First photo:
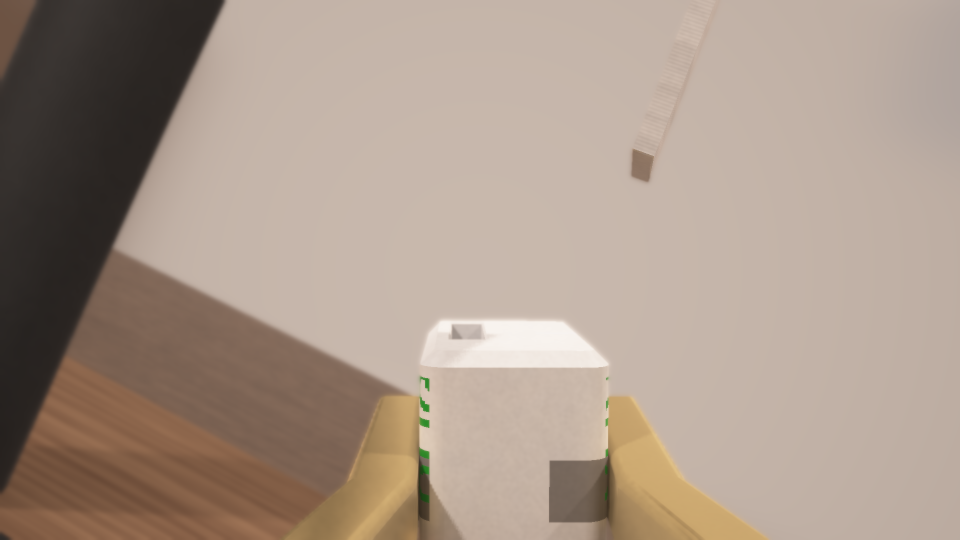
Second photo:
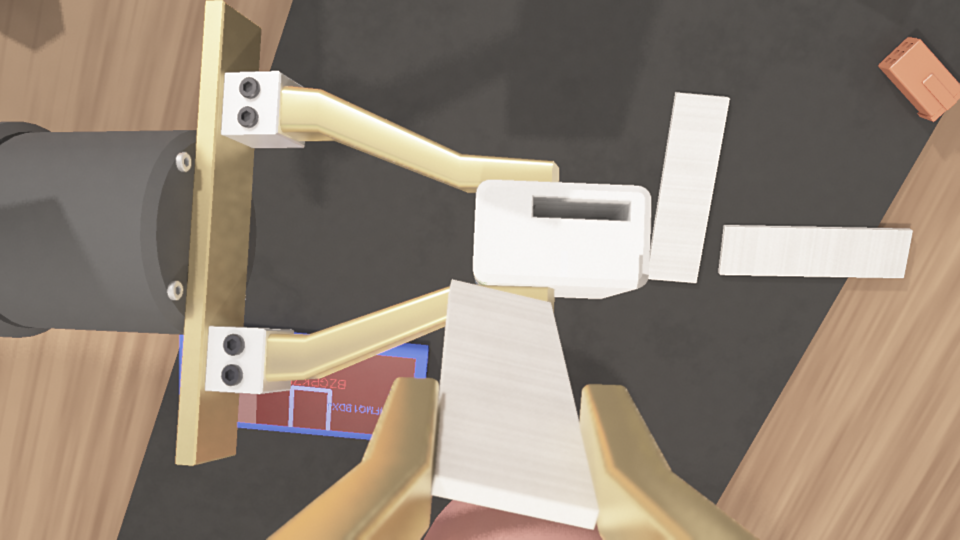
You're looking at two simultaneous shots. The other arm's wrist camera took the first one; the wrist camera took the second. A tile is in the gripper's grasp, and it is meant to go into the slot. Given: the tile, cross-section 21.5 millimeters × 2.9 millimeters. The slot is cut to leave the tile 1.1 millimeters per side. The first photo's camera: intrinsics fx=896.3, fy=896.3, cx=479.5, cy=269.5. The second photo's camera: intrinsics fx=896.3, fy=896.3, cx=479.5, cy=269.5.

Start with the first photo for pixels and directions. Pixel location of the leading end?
(640, 168)

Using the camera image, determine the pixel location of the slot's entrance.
(467, 330)

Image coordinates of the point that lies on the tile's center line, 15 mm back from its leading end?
(682, 63)

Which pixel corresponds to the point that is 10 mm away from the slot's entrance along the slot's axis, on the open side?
(467, 265)

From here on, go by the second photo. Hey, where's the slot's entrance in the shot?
(582, 208)

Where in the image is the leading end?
(499, 297)

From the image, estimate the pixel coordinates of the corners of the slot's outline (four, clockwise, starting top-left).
(533, 196), (631, 200), (631, 221), (532, 217)

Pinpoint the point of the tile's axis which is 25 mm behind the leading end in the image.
(503, 341)

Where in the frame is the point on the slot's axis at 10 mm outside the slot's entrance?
(586, 203)

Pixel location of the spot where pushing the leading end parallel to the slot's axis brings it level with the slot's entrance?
(498, 300)

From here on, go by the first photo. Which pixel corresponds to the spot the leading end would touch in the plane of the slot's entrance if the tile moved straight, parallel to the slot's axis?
(638, 346)

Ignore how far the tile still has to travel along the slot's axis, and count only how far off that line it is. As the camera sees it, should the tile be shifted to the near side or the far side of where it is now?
the far side

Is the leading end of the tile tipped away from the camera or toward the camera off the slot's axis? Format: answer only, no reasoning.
Toward

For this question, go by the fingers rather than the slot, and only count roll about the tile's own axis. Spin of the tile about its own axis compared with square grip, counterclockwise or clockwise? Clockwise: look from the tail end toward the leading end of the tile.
Clockwise

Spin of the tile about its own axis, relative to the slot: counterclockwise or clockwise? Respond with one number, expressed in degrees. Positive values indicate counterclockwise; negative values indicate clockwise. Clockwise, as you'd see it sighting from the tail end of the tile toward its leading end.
-11

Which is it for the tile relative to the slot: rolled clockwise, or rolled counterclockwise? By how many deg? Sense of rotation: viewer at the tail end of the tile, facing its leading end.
11° clockwise

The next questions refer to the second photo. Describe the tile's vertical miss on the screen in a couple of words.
Too far down

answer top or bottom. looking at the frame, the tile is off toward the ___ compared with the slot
bottom
